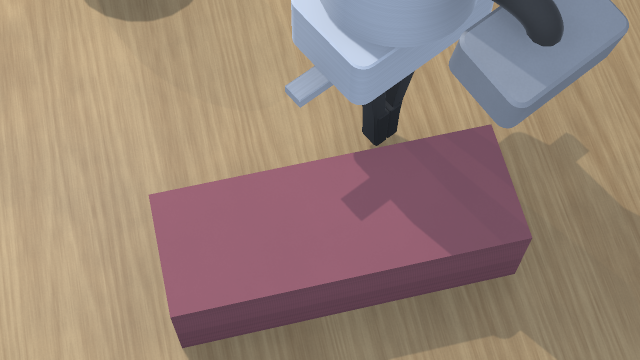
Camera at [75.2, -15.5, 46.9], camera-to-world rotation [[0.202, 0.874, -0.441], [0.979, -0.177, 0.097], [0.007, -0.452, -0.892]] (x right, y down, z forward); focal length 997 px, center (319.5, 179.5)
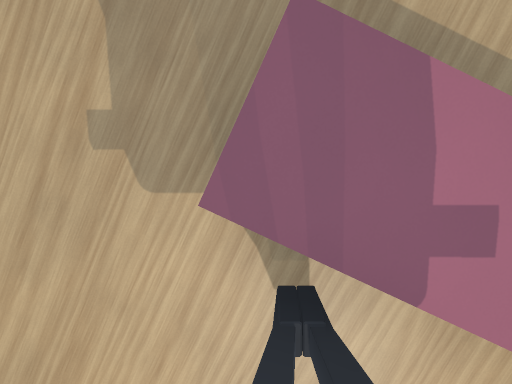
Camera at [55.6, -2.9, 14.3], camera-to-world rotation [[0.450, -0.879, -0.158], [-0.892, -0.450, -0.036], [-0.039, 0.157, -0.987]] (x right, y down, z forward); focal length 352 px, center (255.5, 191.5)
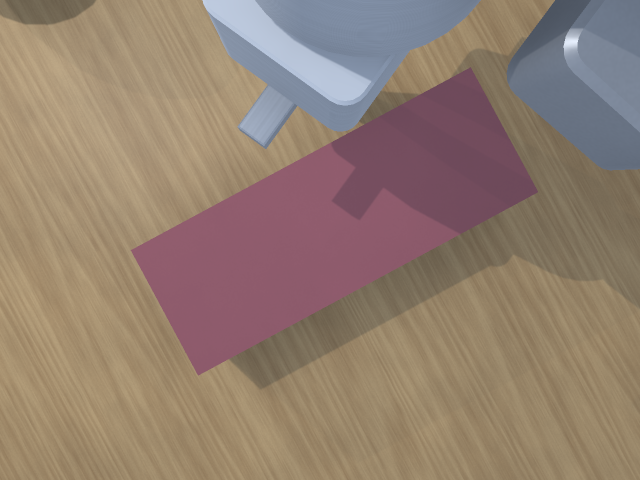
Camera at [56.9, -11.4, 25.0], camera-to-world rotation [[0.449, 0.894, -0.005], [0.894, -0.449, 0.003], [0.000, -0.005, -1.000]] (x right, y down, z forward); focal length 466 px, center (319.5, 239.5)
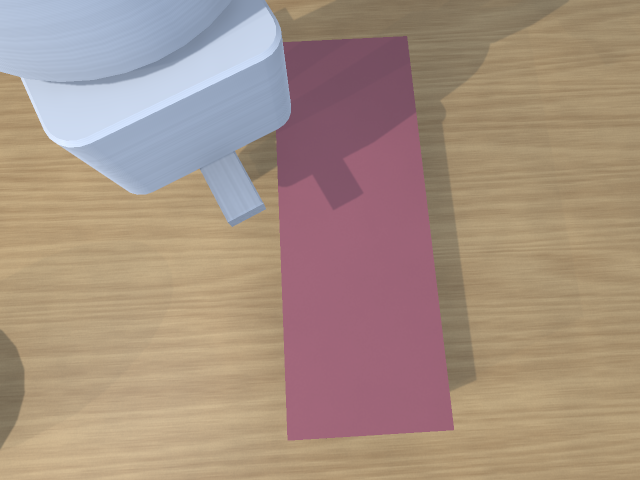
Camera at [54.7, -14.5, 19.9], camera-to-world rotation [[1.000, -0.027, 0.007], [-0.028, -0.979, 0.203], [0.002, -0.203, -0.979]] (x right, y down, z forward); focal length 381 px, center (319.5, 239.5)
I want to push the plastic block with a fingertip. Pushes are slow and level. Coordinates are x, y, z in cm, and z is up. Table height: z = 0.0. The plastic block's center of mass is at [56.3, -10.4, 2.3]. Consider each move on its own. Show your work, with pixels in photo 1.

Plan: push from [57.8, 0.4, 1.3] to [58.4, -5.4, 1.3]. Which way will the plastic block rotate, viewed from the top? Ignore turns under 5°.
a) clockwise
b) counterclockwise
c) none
Center of mass: [337, 235]
Path: [554, 230] to [444, 263]
Looking along the push, its line passes 2.6 cm left of the center of mass.
Pushing on the left turns it clockwise.
Answer: a

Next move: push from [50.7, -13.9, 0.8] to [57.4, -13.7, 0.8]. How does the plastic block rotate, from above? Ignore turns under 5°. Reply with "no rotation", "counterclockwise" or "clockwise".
Center of mass: [337, 235]
Path: [247, 161] to [274, 278]
Looking along the push, its line passes 3.4 cm right of the center of mass.
Pushing on the right turns it counterclockwise.
Answer: counterclockwise

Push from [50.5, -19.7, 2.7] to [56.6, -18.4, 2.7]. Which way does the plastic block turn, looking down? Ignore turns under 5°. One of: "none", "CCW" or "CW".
Center of mass: [337, 235]
Path: [131, 161] to [173, 267]
Looking along the push, its line passes 8.0 cm right of the center of mass.
Pushing on the right turns it counterclockwise.
Answer: CCW

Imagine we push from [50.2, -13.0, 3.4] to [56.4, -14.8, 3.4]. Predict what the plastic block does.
Center of mass: [337, 235]
Path: [262, 126] to [246, 244]
Looking along the push, its line passes 4.3 cm right of the center of mass.
Pushing on the right turns it counterclockwise.
Answer: It slides, and turns counterclockwise by about 25° (seen from above).
